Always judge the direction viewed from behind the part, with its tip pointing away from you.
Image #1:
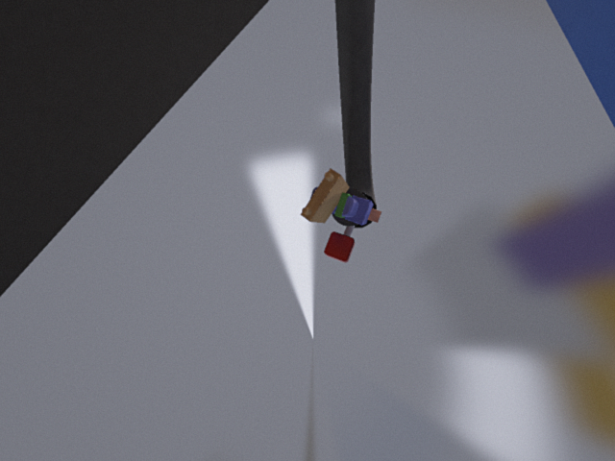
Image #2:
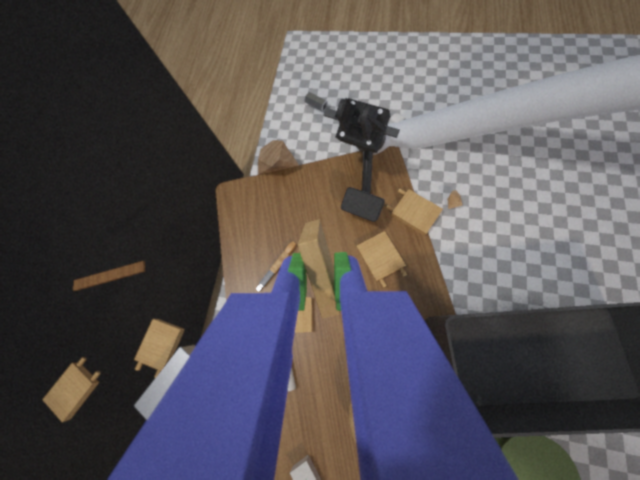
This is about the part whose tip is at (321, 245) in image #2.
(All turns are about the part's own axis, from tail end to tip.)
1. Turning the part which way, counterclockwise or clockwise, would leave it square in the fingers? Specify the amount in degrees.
15° clockwise
